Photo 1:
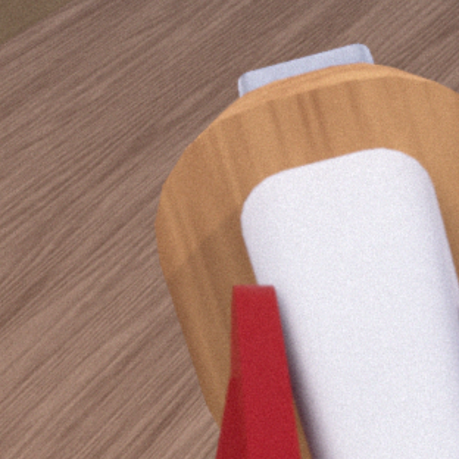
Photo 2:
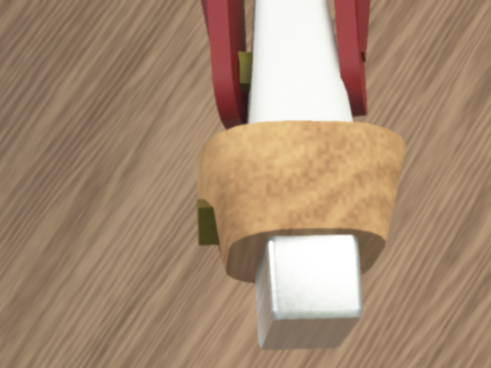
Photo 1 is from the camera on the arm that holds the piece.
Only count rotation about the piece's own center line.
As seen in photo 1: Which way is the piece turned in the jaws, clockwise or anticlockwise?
anticlockwise

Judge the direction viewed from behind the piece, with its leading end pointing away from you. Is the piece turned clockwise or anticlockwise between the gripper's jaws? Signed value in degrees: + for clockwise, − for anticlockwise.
-16

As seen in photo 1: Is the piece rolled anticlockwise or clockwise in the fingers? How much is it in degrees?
anticlockwise, 16 degrees

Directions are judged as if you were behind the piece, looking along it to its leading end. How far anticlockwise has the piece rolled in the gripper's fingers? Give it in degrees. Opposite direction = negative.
16
